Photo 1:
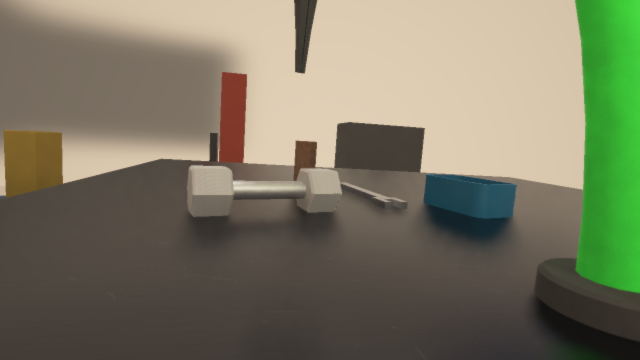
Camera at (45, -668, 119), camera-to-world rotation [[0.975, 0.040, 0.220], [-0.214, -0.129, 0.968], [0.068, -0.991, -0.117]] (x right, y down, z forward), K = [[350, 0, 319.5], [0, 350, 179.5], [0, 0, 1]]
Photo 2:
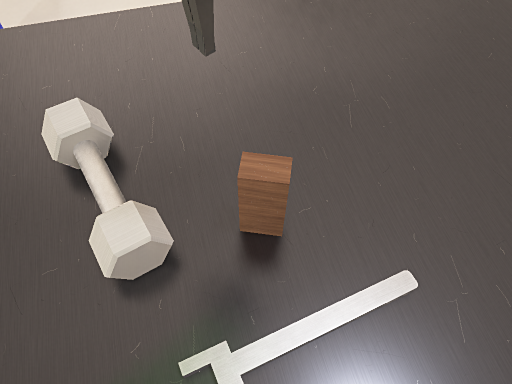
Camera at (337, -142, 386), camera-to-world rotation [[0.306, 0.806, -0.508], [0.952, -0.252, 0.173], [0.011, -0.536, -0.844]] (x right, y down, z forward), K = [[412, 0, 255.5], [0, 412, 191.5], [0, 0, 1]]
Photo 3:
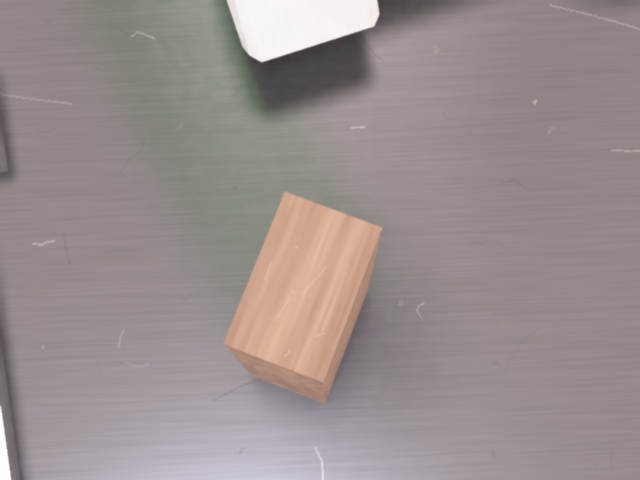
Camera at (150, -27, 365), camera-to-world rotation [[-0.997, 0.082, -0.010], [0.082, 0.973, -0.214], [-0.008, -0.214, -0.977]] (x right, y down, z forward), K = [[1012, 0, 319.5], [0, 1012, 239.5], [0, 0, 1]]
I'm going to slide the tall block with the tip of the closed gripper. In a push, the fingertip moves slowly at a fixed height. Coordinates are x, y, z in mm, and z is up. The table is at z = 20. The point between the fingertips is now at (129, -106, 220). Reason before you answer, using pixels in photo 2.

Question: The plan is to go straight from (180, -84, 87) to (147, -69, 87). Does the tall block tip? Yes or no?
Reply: Center of mass: (263, 197)
Path: (259, 215) to (265, 179)
The push is 67 mm up, and the edge of the base is 13 mm past the center of mass.
Tipping takes table friction over about 0.2, and most tables have more.
Answer: Yes
